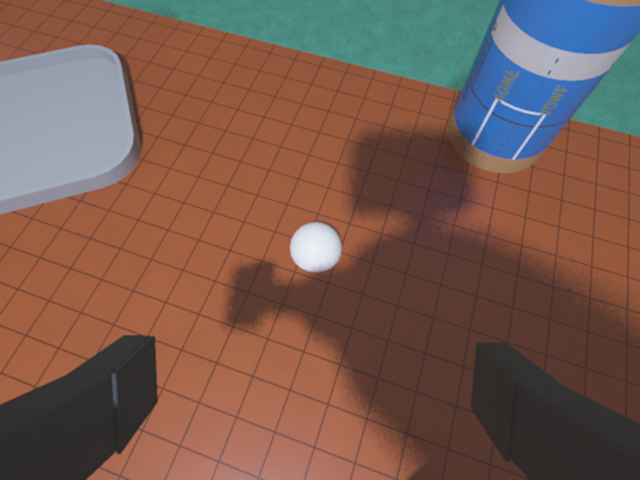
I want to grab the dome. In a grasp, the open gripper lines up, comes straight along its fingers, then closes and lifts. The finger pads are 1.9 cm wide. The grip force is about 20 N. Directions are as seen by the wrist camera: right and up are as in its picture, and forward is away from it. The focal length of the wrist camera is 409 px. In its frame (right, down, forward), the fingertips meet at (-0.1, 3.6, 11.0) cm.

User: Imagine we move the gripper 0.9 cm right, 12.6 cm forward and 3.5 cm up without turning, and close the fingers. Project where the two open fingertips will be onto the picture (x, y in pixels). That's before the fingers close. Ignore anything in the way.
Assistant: (259, 238) and (407, 242)

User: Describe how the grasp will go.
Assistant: It slips out of the fingers as they lift.

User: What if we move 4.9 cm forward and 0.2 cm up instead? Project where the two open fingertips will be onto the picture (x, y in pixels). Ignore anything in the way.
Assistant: (207, 323) and (425, 328)

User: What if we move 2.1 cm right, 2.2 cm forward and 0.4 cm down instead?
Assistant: (250, 359) and (513, 364)

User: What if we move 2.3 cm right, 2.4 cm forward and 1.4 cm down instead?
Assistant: (256, 389) and (516, 394)

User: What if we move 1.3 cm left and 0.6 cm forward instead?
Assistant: (118, 362) and (418, 368)
